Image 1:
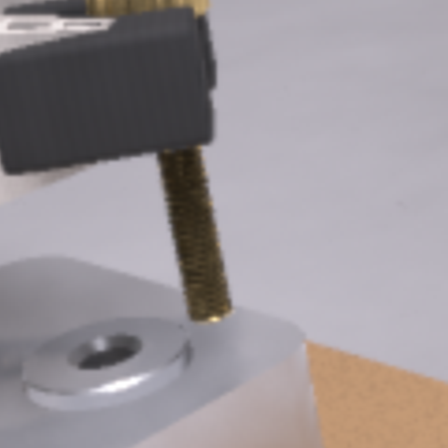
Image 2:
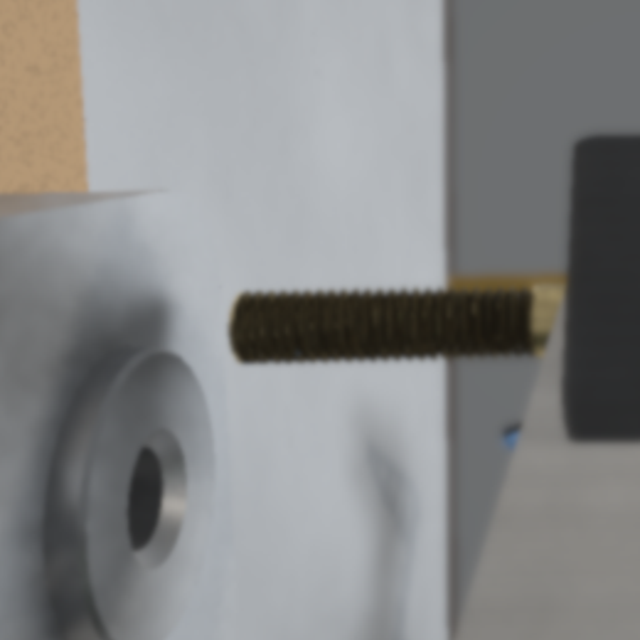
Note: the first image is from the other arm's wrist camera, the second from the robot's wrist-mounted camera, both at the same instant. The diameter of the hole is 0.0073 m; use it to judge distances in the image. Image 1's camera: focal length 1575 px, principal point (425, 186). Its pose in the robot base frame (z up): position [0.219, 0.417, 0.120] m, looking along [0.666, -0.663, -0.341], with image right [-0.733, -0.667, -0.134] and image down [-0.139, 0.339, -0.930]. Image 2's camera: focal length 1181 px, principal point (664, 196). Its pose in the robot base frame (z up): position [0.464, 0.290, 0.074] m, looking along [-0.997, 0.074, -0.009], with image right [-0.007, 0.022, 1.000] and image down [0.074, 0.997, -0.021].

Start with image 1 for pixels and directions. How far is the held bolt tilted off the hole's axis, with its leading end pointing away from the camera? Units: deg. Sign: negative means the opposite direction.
0
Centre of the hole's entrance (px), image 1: (105, 351)
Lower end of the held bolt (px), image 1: (210, 314)
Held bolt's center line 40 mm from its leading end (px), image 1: (150, 12)
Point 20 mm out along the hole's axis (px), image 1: (72, 208)
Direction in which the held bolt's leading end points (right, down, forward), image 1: [0.13, 0.93, 0.34]
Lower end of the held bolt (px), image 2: (240, 327)
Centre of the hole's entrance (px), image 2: (158, 498)
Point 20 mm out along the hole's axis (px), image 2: (437, 492)
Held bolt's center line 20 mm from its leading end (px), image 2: (493, 322)
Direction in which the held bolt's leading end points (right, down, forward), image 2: [-1.00, 0.02, 0.01]
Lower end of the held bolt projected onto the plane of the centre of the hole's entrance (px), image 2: (204, 328)
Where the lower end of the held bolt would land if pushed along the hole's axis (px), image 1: (214, 334)
